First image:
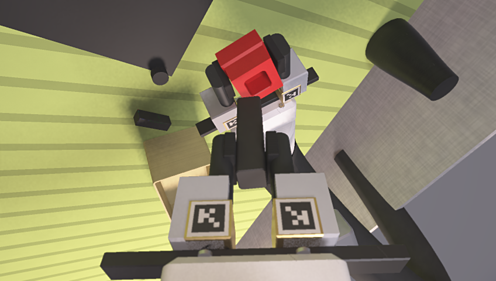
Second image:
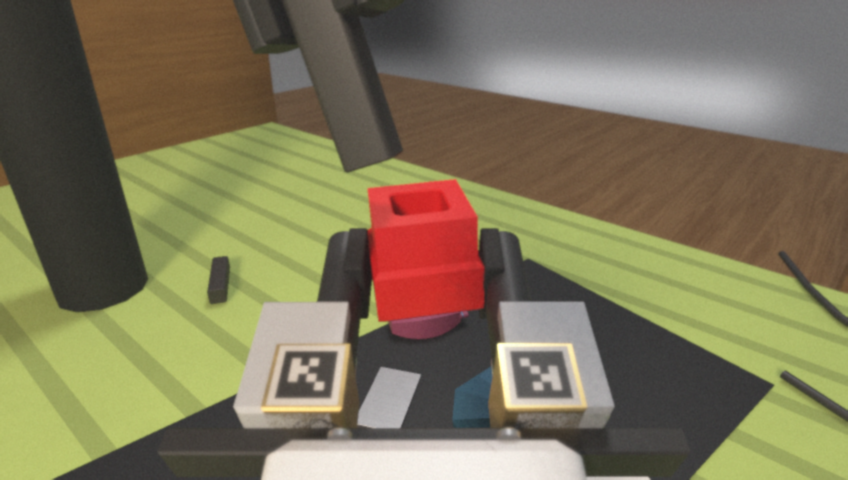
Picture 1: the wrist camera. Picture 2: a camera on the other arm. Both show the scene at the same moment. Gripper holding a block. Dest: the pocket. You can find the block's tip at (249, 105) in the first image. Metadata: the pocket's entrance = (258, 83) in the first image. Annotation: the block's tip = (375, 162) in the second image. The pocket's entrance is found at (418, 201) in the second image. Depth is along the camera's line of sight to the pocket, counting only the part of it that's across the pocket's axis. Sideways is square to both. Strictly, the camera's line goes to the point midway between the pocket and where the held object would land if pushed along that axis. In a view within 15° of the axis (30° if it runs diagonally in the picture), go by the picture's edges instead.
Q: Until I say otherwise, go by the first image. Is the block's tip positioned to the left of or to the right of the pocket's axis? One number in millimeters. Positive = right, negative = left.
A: -11.3
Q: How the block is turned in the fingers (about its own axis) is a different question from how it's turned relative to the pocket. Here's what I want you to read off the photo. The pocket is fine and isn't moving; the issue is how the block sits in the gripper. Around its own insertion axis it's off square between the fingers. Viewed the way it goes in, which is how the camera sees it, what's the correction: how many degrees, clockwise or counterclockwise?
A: 5.4 degrees clockwise
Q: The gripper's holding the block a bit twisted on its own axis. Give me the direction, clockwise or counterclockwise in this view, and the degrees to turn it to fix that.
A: Clockwise, 5.4°
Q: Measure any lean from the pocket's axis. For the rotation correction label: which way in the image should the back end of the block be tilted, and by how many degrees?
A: Right, 14.1°
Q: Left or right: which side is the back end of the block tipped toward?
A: Left
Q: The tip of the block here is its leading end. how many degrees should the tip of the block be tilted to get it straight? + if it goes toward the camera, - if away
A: +15.8°
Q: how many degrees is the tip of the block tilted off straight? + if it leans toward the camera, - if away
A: -15.8°
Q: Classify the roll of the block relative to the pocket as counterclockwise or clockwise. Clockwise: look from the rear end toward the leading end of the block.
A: clockwise
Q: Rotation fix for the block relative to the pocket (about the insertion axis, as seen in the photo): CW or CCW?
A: CCW
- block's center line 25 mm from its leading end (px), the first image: (250, 132)
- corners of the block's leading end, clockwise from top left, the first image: (237, 98), (259, 95), (261, 113), (240, 115)
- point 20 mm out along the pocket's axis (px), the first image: (270, 105)
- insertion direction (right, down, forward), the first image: [-0.34, -0.75, 0.57]
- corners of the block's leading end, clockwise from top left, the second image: (345, 173), (360, 165), (403, 151), (391, 159)
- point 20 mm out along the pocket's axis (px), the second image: (415, 132)
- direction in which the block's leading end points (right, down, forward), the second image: [0.31, 0.92, 0.24]
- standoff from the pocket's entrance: 12.6 mm
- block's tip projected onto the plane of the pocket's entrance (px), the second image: (379, 204)
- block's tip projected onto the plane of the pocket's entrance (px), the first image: (242, 92)
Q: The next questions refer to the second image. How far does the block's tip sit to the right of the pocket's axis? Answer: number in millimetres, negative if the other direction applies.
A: -11.3
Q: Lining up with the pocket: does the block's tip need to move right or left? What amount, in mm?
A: 11.3 mm right
